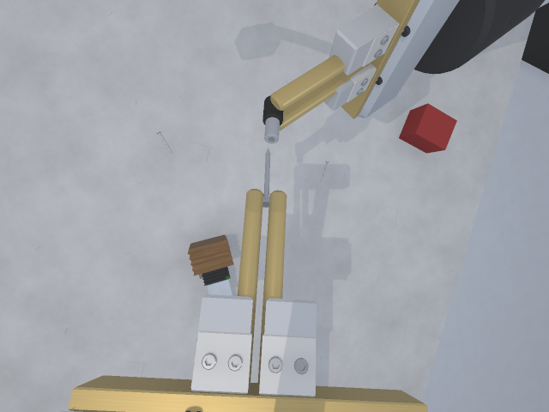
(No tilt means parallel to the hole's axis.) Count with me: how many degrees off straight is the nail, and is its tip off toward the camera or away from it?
3 degrees, away from the camera.
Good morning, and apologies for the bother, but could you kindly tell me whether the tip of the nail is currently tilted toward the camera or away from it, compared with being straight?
Away
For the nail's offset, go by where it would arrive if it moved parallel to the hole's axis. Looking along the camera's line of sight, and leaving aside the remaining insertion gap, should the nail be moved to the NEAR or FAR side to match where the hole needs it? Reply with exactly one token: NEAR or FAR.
FAR
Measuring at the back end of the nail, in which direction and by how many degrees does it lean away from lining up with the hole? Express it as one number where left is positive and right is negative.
-2°
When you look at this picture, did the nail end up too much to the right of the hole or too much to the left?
left
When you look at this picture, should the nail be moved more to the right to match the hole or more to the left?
right
